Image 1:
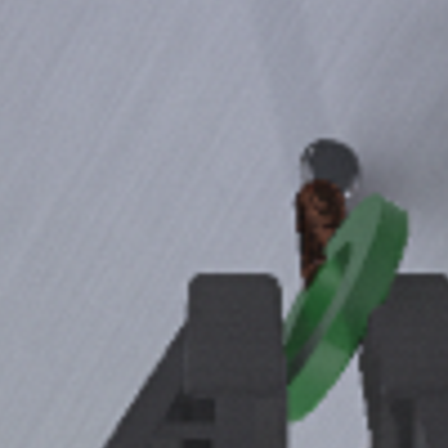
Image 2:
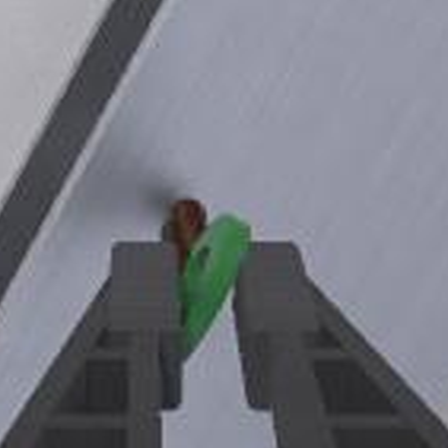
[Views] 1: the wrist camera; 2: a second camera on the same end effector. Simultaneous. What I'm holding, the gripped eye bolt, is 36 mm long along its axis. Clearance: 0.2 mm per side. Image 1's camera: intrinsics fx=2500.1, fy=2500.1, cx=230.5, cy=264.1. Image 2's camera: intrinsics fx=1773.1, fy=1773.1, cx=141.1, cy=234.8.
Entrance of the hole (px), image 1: (329, 169)
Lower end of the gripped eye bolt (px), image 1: (319, 202)
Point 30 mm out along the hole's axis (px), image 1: (202, 269)
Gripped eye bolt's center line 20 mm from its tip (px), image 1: (329, 276)
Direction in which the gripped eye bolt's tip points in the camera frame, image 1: [0.00, -0.28, 0.96]
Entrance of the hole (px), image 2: (180, 234)
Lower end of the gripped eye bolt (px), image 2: (188, 214)
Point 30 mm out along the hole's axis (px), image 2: (287, 322)
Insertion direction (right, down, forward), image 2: [-0.32, -0.28, 0.91]
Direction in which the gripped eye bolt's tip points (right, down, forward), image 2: [0.00, -0.28, 0.96]
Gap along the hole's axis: 0.7 mm
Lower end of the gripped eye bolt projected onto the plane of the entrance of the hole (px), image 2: (186, 212)
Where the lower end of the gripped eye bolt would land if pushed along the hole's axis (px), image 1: (322, 200)
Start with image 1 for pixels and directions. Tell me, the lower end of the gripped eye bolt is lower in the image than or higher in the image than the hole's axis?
Lower
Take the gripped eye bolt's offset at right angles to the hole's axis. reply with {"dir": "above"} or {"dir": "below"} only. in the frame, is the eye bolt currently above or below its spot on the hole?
{"dir": "below"}
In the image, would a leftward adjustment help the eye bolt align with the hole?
No
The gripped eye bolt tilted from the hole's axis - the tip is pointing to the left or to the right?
Left
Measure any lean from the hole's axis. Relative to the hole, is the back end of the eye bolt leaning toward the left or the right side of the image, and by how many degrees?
Toward the right side, 19 degrees
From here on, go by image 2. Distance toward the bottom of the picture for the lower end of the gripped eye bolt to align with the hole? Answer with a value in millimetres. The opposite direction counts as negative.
2.5
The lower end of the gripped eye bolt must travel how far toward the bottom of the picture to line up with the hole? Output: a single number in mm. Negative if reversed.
2.5
